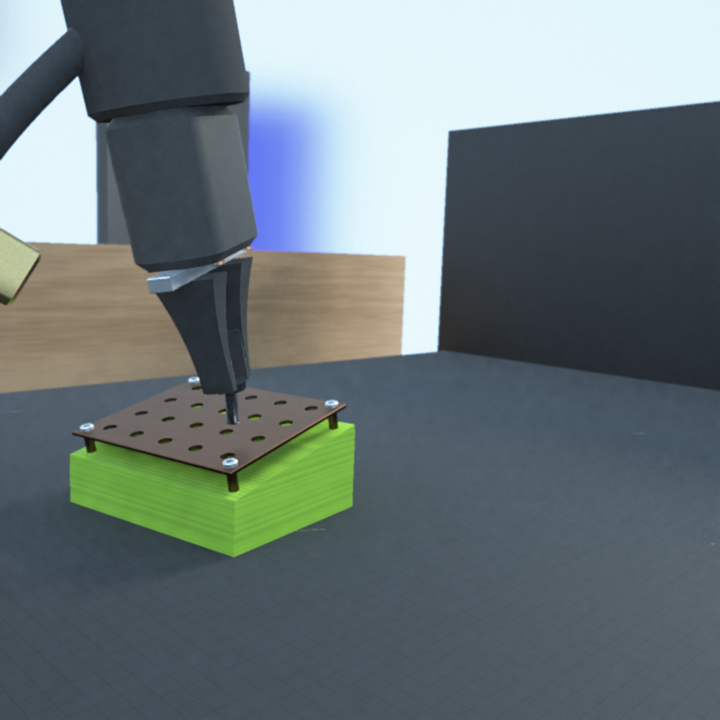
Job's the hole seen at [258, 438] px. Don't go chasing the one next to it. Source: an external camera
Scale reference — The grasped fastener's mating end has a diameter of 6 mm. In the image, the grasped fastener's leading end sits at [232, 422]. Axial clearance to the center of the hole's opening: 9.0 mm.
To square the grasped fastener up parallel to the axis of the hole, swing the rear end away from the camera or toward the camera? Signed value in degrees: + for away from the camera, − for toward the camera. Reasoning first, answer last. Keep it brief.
Leading end at [232, 422]
10 mm back along its center line: [231, 403]
If it were straight, that would be at [229, 403]
The difference has a component of 0.2 px toward the camera
At about 0.72 px/mm, that's 0.2 / 0.72 = 0.3 mm
Its rear end leans asin(0.3 / 10) = 2° that way, so its leading end points away from the camera
=> 2
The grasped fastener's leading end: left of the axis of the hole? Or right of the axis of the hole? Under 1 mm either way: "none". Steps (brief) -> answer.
Leading end at [232, 422], hole at [258, 438]
Gap along the axis ≈ 9.0 mm
Pushed straight in, it lands at [235, 440]
Its miss has a component of 22.7 px left
Scale that way ≈ 2.13 px/mm
Offset = 22.7 / 2.13 = 10.7 mm
=> left
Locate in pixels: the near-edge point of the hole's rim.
[258, 441]
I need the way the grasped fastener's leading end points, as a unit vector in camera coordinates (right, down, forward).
[0.00, 0.95, 0.33]
